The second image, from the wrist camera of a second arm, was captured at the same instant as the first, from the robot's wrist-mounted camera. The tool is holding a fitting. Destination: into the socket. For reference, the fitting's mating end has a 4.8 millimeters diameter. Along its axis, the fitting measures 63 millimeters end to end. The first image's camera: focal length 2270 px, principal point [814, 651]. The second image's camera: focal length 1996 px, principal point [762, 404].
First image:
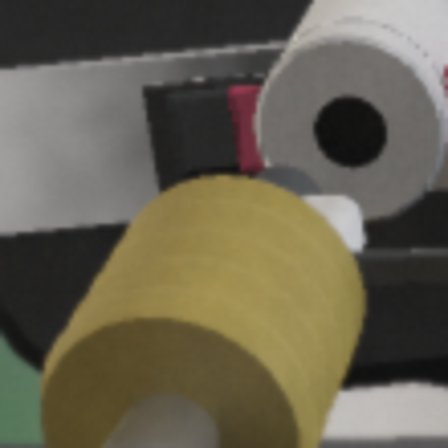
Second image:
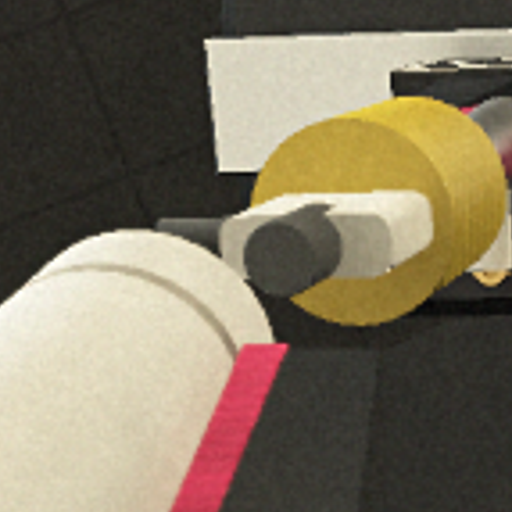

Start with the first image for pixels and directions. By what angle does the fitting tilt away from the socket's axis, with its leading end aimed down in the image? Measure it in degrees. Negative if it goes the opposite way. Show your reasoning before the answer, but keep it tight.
Leading end at [286, 199]
30 mm back along its center line: [185, 407]
If it were straight, that would be at [226, 333]
The difference has a component of 74.4 px down in the image
At about 18.58 px/mm, that's 74.4 / 18.58 = 4.0 mm
Its back end leans asin(4.0 / 30) = 8° that way, so its leading end points up in the image
Final answer: -8

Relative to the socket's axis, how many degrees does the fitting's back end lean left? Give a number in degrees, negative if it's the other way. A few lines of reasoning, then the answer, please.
Leading end at [286, 199]
30 mm back along its center line: [185, 407]
If it were straight, that would be at [226, 333]
The difference has a component of 50.6 px left
At about 19.6 px/mm, that's 50.6 / 19.6 = 2.6 mm
Its back end leans asin(2.6 / 30) = 5° that way, so its leading end points right
Final answer: +5

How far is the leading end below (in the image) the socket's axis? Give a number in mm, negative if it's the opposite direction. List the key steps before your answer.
Leading end at [286, 199], socket at [350, 132]
Gap along the axis ≈ 17.7 mm
Pushed straight in, it lands at [312, 141]
Its miss has a component of 9.0 px down in the image
Scale that way ≈ 14.25 px/mm
Offset = 9.0 / 14.25 = 0.6 mm
Final answer: +0.6
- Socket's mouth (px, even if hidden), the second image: [150, 350]
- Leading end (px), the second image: [279, 259]
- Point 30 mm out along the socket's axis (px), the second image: [279, 199]
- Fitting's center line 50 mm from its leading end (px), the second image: [473, 161]
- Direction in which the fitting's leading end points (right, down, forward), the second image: [-0.10, 0.24, -0.97]
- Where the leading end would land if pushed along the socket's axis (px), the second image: [203, 358]

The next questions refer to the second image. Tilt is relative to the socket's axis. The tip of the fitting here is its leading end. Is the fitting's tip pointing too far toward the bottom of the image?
No
